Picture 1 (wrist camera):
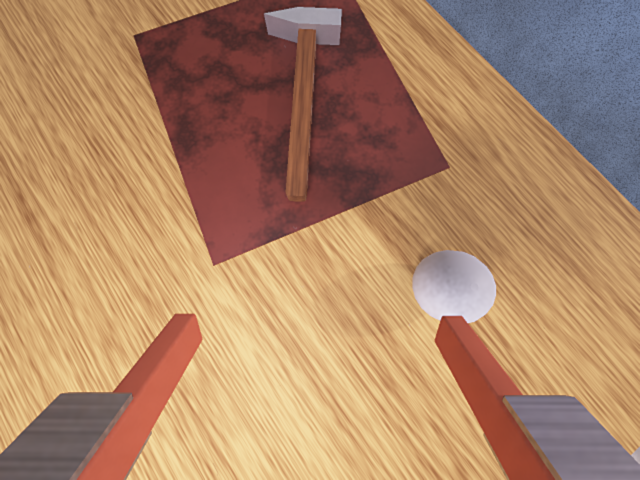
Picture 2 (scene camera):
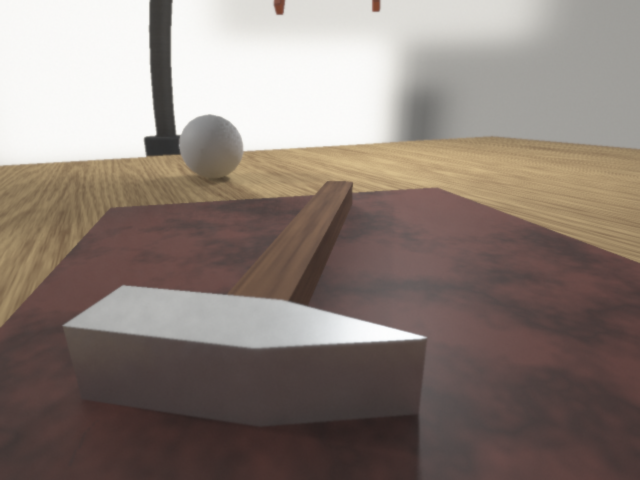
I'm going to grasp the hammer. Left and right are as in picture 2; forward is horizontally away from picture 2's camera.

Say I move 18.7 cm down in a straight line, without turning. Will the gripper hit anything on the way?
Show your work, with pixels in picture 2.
Path of the gripper's tip: (326, 8) to (325, 183)
Height above the table: 18.1 cm to -0.6 cm
After 17.8 cm, a finger hits the table at (366, 178).
Answer: Yes.
